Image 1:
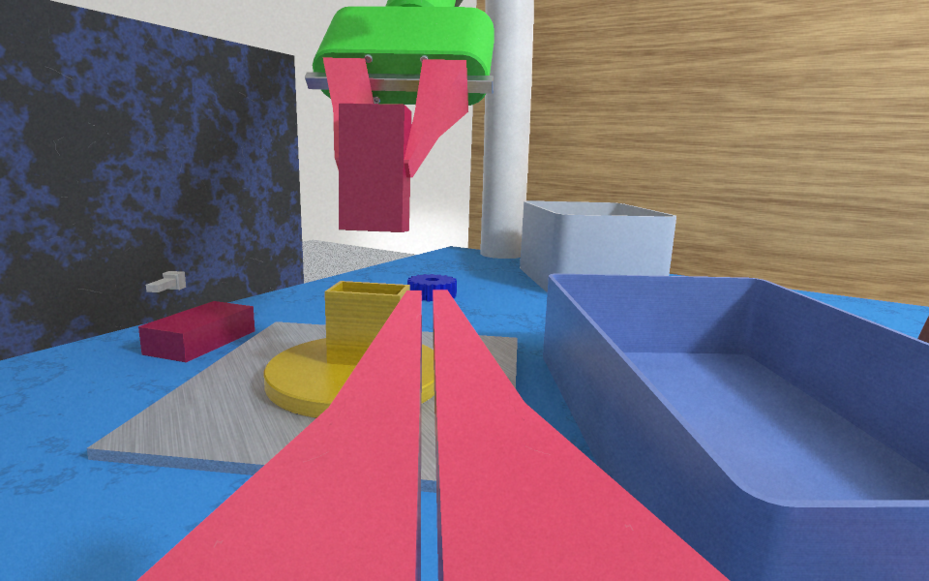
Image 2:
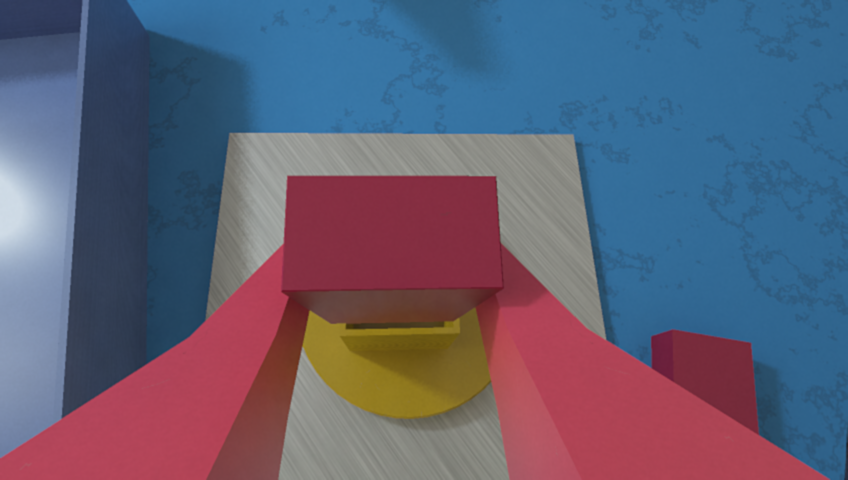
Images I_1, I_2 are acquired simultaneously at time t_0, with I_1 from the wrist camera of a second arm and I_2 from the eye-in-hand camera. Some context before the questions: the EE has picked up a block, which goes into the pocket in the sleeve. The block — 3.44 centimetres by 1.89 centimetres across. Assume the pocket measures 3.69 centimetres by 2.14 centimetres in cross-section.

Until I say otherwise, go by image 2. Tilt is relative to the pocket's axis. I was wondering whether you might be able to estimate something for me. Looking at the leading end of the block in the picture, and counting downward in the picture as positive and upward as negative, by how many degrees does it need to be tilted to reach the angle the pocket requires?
+6°

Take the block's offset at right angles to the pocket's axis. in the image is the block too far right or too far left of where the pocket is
too far left

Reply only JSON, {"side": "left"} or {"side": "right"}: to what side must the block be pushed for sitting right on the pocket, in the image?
{"side": "right"}

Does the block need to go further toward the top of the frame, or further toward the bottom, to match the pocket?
Further toward the top

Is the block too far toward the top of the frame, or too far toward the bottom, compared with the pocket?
Too far toward the bottom
